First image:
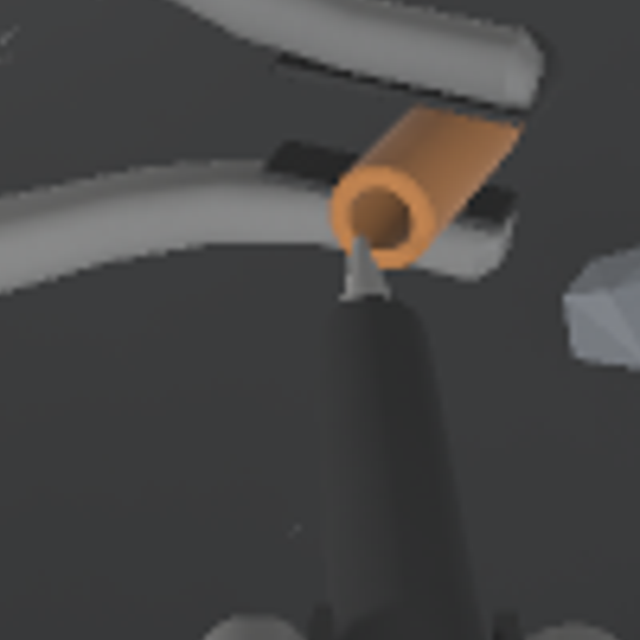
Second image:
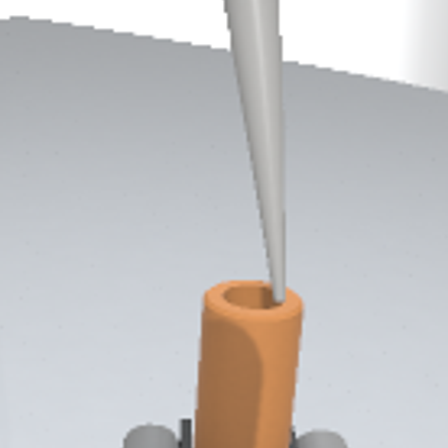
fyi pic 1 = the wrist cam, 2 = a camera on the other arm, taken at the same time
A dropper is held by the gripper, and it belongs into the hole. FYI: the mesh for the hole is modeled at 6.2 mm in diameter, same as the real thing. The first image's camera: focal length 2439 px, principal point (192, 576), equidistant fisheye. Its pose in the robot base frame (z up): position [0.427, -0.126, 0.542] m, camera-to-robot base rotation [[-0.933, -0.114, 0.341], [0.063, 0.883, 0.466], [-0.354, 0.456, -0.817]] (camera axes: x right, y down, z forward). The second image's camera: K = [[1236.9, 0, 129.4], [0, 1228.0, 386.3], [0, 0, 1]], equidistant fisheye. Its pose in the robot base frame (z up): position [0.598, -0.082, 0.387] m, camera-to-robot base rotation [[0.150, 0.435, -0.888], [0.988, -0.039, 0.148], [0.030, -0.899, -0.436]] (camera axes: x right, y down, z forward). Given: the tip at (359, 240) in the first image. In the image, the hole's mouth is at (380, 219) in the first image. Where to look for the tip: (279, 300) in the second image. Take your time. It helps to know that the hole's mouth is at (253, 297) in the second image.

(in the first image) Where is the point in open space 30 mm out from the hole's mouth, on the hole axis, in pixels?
(266, 343)
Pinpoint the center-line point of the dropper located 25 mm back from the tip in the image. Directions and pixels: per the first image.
(369, 324)
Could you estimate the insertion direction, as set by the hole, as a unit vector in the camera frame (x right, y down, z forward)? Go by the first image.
[0.37, -0.46, 0.81]
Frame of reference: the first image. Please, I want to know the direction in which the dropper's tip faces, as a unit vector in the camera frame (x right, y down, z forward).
[0.03, -0.40, 0.91]
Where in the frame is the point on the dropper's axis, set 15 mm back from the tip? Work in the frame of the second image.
(266, 148)
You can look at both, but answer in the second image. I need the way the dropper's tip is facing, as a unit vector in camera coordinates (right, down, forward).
[0.09, 0.99, 0.13]
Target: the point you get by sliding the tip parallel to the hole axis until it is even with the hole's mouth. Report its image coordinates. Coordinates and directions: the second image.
(279, 304)
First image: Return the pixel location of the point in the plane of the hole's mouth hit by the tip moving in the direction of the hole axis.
(360, 239)
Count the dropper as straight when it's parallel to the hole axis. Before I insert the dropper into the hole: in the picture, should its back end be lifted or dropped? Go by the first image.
Dropped
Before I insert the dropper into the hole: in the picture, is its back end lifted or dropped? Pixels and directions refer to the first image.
Lifted
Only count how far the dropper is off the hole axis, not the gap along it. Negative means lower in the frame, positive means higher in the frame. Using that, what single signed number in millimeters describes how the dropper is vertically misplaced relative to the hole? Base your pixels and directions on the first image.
-2.2 mm
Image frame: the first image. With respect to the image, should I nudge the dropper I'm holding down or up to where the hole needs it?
up
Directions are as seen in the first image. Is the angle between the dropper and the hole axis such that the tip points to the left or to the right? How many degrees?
20° left
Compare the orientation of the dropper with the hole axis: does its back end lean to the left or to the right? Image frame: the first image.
right
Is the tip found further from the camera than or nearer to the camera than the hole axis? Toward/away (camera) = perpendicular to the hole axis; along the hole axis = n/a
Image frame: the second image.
nearer
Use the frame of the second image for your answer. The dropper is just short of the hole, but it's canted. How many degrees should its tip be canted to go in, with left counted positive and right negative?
+10°
